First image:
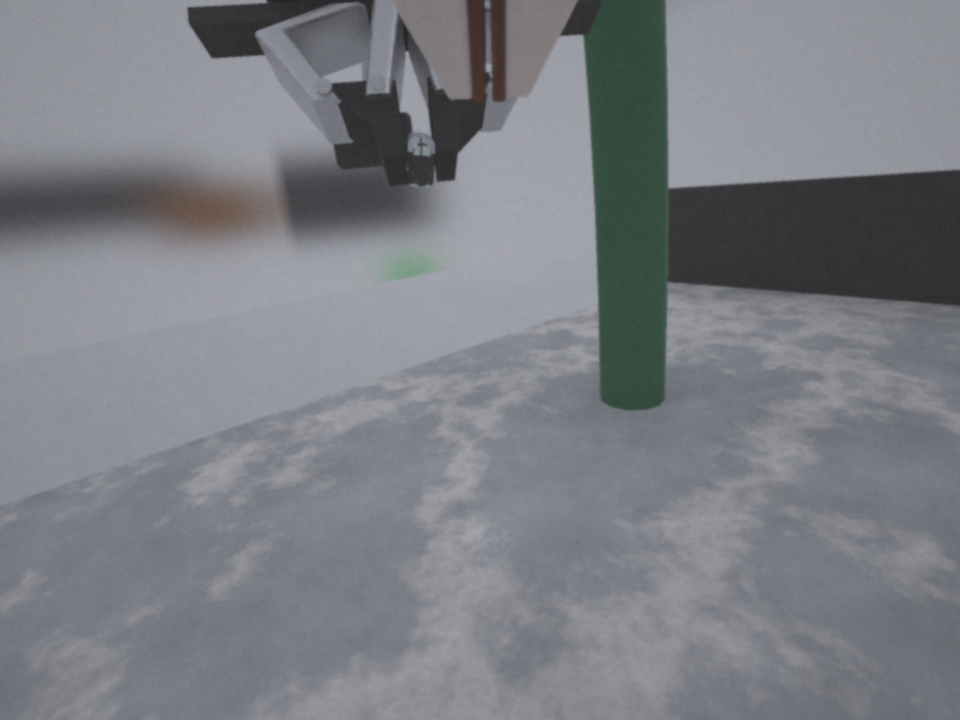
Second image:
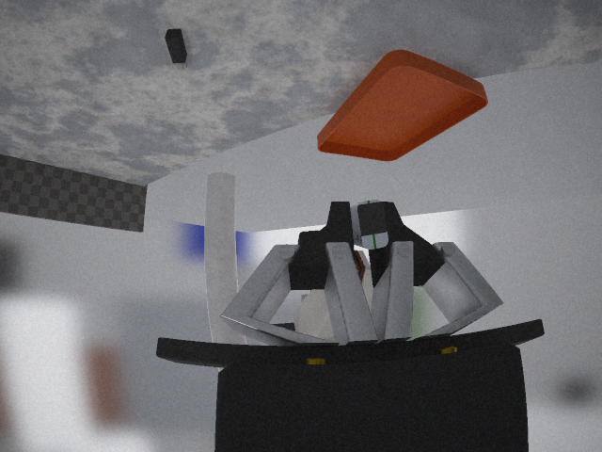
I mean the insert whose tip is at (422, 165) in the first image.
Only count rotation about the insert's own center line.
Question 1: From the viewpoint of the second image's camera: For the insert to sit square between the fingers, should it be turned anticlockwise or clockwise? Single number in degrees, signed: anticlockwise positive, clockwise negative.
-9
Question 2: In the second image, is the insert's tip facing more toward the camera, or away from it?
away
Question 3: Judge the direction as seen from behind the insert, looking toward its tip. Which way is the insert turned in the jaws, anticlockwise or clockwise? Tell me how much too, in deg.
anticlockwise, 9°
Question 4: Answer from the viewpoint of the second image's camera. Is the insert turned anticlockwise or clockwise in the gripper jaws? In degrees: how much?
anticlockwise, 9°
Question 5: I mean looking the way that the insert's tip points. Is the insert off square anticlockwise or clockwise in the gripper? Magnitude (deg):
anticlockwise, 9°
